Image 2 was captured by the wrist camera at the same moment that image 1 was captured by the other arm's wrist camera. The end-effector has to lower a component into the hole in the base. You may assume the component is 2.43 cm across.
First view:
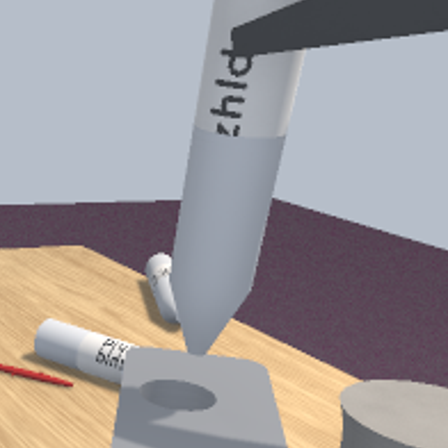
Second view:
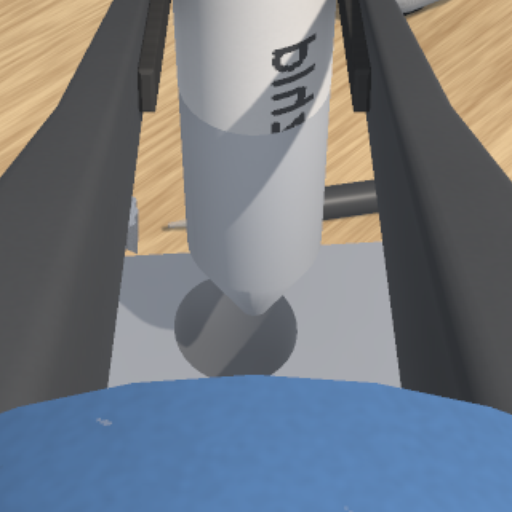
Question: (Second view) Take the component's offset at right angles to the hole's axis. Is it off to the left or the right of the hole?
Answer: right

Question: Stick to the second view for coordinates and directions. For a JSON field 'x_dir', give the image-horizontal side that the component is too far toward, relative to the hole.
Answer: right

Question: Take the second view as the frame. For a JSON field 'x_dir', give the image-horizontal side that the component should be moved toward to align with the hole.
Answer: left

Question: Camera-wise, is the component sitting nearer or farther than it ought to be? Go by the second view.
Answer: nearer

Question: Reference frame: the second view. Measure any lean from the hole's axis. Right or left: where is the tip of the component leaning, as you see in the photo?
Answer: right

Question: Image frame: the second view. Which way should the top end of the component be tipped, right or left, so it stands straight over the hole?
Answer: It should be tipped right.
